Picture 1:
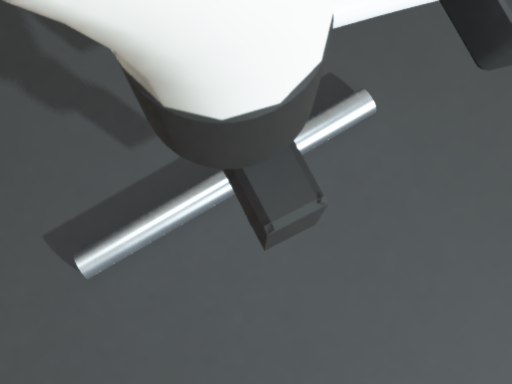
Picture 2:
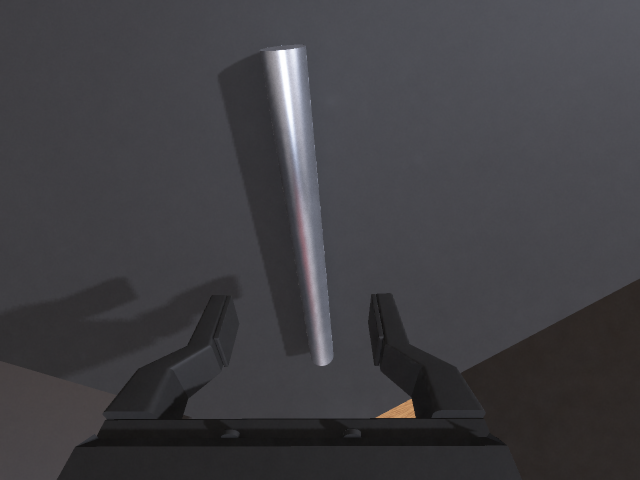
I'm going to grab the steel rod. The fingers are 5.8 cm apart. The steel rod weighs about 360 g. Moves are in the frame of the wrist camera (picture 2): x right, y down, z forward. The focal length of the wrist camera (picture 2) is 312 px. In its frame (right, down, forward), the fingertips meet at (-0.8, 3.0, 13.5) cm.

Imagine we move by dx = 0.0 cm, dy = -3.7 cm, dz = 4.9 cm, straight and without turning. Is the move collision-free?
No

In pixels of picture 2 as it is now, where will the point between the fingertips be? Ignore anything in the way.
(307, 228)

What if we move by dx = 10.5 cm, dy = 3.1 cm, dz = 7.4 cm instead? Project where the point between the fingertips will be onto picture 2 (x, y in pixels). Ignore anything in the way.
(464, 330)

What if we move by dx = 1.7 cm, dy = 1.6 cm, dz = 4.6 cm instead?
(336, 319)

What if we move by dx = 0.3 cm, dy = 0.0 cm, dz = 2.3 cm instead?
(311, 299)

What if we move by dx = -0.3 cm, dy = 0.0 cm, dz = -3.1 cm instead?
(287, 329)

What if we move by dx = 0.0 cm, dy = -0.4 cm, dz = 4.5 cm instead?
(306, 284)

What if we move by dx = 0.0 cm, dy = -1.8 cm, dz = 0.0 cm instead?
(302, 268)

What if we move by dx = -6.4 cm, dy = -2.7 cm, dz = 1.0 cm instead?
(166, 246)
